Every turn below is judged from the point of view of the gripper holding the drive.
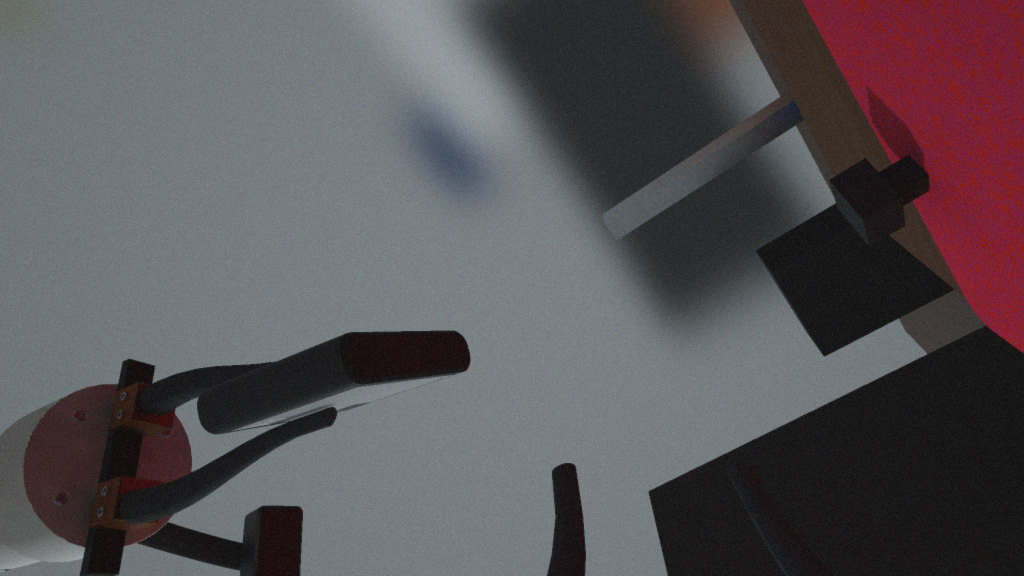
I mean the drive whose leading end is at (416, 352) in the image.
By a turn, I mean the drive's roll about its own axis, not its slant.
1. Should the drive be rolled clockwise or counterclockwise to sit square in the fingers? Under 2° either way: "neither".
counterclockwise
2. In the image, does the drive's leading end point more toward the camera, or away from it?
toward
